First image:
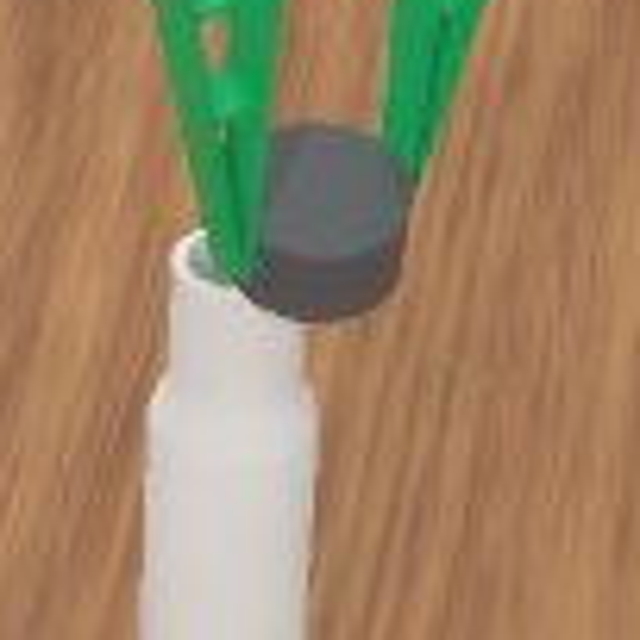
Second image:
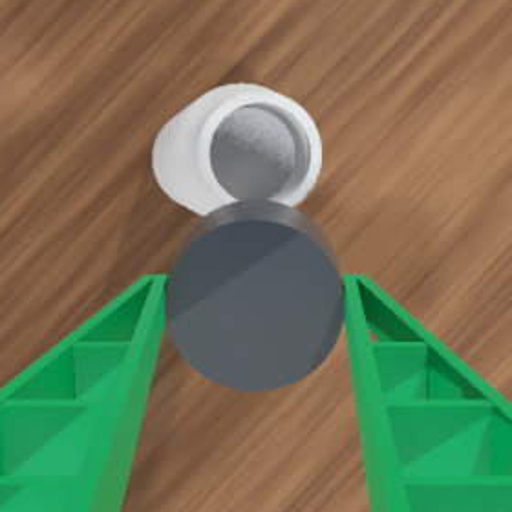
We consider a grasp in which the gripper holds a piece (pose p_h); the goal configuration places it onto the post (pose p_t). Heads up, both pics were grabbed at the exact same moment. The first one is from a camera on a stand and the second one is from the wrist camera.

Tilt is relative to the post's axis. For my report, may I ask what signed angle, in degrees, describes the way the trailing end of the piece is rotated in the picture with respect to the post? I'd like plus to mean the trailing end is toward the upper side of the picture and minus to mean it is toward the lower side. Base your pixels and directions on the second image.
-11.5°

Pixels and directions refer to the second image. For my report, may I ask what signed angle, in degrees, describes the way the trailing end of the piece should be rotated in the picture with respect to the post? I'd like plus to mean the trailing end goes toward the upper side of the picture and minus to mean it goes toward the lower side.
+11.5°

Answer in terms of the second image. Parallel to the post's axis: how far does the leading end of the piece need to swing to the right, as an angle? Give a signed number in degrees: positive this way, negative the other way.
-7.3

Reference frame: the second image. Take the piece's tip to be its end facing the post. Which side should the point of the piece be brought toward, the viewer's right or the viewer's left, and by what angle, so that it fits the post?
The viewer's left, 7.3°

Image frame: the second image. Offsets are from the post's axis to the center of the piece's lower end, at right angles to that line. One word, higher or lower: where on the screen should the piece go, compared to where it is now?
higher

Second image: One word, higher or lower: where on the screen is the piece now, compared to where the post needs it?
lower

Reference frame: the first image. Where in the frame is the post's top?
[240, 259]

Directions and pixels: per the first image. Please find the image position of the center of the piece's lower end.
[313, 256]

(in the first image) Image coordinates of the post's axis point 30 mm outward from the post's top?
[251, 41]

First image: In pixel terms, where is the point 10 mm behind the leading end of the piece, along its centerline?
[319, 196]

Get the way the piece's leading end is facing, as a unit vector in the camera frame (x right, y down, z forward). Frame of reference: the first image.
[-0.03, 0.49, 0.87]

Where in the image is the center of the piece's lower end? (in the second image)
[256, 281]

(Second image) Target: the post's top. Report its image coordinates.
[260, 154]

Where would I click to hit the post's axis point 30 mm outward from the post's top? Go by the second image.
[291, 151]

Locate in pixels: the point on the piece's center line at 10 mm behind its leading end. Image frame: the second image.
[254, 304]

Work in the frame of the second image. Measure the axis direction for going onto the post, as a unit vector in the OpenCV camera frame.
[-0.13, -0.10, 0.99]

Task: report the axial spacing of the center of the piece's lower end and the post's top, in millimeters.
10 mm

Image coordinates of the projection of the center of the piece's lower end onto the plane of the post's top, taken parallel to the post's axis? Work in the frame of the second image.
[247, 275]

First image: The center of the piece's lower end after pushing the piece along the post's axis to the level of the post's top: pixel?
[308, 326]
